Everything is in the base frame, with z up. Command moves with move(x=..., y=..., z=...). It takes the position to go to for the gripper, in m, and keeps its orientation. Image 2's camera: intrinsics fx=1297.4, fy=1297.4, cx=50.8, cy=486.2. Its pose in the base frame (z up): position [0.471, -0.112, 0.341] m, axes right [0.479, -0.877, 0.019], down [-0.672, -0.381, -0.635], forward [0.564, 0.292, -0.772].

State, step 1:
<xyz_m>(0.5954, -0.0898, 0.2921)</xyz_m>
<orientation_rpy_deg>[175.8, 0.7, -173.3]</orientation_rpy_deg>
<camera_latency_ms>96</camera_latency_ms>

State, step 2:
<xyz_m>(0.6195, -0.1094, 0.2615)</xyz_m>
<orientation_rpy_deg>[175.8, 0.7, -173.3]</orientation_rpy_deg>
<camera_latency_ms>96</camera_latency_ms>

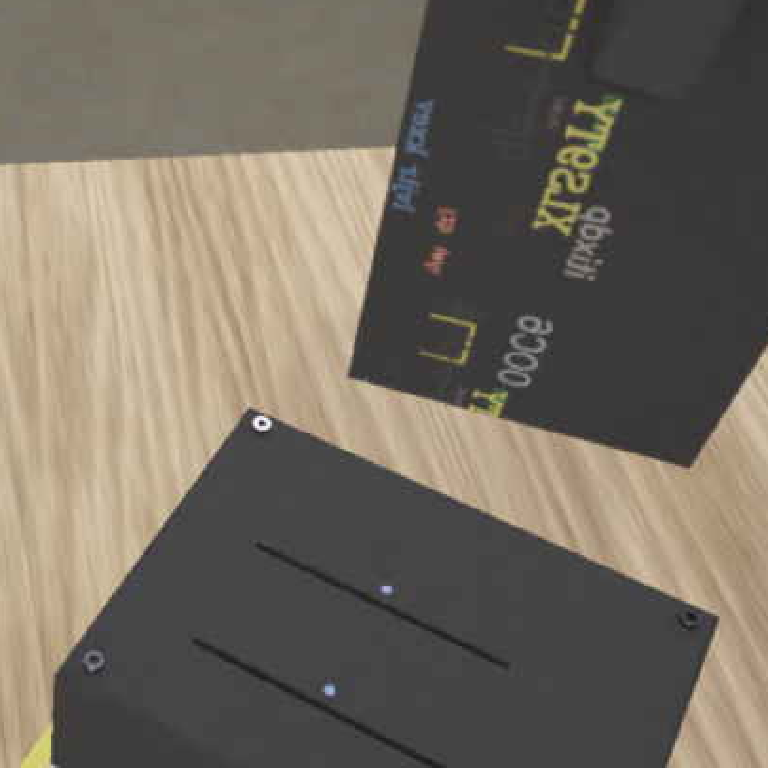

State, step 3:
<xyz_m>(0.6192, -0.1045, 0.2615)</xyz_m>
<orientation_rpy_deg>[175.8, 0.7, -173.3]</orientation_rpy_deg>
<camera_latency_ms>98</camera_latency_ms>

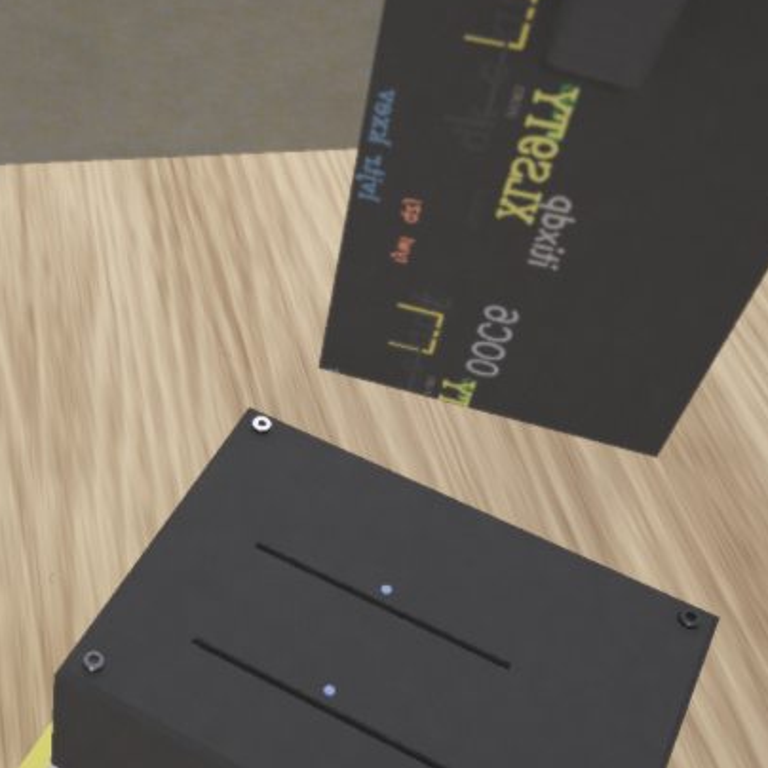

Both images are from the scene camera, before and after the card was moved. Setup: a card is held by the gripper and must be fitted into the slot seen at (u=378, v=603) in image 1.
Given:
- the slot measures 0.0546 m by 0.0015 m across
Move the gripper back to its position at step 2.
move(x=0.6195, y=-0.1094, z=0.2615)
